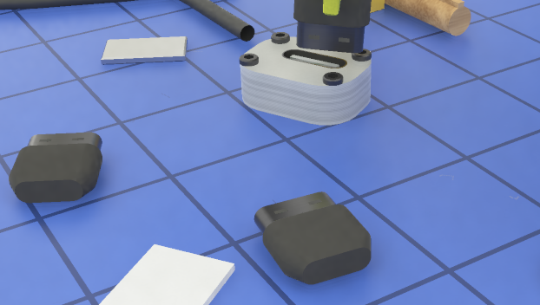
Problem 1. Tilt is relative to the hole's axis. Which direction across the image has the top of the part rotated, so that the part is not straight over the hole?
Right
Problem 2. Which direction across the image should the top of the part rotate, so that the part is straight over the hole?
Left
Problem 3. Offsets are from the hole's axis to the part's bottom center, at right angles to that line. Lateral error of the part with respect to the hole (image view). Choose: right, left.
Right
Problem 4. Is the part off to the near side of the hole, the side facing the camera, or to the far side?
near
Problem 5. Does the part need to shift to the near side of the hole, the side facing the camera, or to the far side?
far
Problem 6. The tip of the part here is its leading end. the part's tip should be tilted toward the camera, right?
no
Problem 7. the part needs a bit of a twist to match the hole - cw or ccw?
cw
